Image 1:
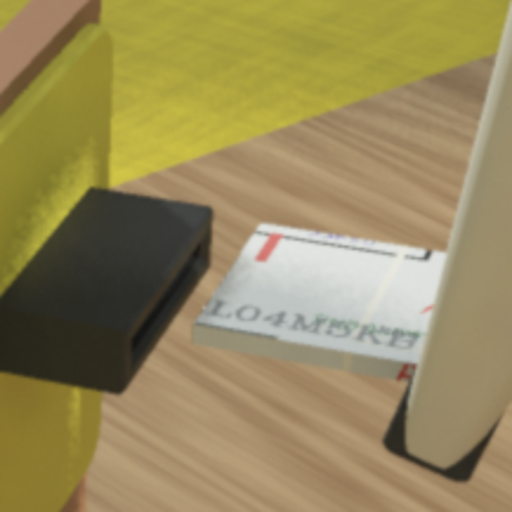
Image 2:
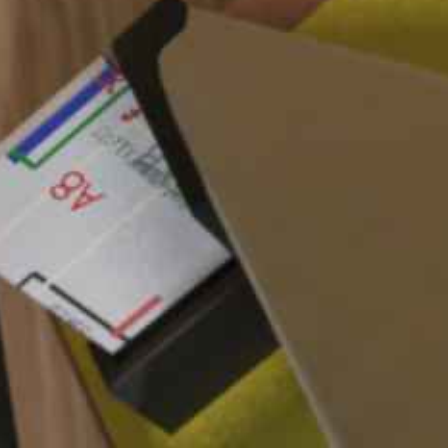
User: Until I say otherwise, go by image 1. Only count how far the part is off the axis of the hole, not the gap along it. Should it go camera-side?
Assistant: No.

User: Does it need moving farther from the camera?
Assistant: Yes.

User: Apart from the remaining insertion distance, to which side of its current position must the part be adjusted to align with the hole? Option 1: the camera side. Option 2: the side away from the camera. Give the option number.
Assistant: 2

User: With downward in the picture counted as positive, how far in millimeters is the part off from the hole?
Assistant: -3 mm

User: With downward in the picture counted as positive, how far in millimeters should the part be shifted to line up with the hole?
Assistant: +3 mm
